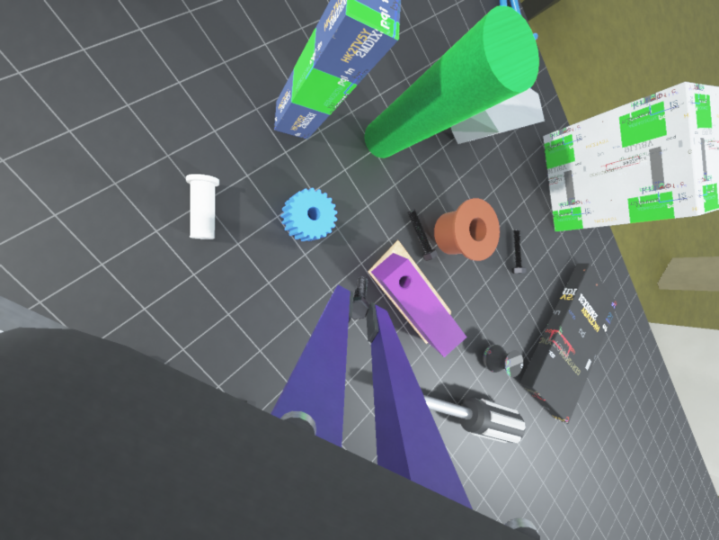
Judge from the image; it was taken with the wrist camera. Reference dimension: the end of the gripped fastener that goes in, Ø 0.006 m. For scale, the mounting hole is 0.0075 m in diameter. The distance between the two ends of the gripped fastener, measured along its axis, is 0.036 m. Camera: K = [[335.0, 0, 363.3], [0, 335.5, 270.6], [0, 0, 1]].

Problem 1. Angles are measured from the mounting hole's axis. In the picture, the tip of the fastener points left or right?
right

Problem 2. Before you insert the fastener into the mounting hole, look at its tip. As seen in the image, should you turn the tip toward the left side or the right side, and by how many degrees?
The left side, 18 degrees

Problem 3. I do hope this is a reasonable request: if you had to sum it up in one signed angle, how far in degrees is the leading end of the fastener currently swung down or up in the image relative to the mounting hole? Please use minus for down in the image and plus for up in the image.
+9°

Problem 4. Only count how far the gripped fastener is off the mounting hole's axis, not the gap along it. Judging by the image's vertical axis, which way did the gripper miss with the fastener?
Up

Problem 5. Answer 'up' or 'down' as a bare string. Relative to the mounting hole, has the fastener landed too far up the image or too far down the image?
up

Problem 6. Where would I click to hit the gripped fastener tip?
(362, 280)

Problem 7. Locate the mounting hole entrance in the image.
(405, 282)

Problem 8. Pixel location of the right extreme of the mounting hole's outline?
(411, 281)

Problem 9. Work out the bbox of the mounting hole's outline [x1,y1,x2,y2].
[399, 275, 411, 288]

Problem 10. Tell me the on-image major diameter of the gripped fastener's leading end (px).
10 px

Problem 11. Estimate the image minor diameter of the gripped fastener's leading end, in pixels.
10 px

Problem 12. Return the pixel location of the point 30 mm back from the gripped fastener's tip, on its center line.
(358, 304)

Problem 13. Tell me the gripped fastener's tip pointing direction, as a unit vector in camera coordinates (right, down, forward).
[0.06, -0.35, 0.94]

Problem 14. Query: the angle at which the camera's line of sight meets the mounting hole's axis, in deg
26 degrees

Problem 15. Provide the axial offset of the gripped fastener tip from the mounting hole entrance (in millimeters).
3.4 mm

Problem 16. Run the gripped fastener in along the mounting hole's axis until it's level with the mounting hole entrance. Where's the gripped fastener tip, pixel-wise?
(361, 279)
